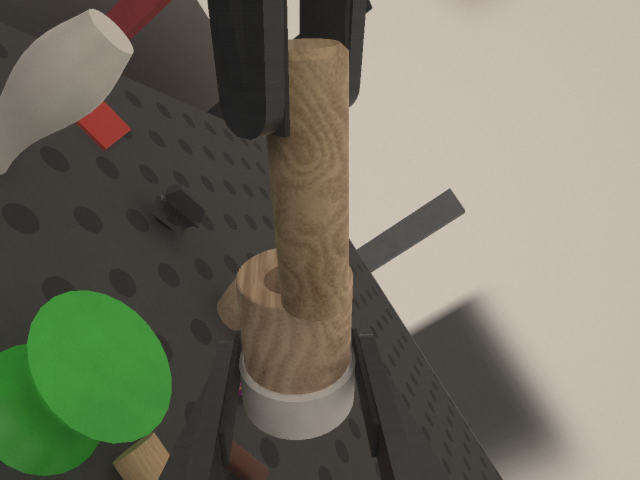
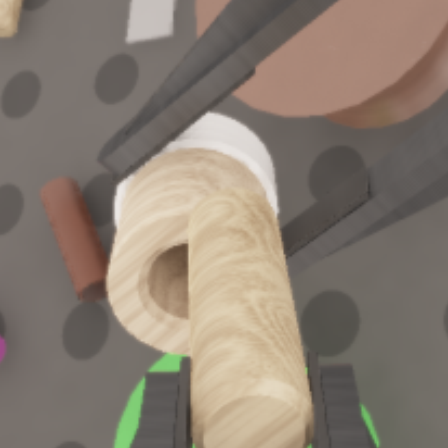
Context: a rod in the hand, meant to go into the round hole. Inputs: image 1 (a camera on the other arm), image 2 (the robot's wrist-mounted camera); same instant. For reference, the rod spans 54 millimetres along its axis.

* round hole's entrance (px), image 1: (294, 273)
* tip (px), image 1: (315, 303)
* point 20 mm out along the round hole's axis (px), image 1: (292, 199)
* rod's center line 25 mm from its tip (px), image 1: (310, 203)
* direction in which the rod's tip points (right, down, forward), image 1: [0.03, 0.86, 0.51]
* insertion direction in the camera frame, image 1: [0.00, 0.88, 0.47]
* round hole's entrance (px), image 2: (191, 286)
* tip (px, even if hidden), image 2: (232, 224)
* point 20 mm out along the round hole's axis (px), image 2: (187, 354)
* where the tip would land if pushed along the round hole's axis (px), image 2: (232, 223)
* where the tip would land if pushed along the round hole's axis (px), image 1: (315, 305)
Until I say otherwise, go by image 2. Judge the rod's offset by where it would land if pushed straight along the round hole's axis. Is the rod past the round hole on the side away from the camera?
No
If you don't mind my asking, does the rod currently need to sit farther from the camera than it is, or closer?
farther
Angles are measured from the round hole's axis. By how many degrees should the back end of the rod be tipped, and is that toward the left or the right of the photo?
3°, toward the left.
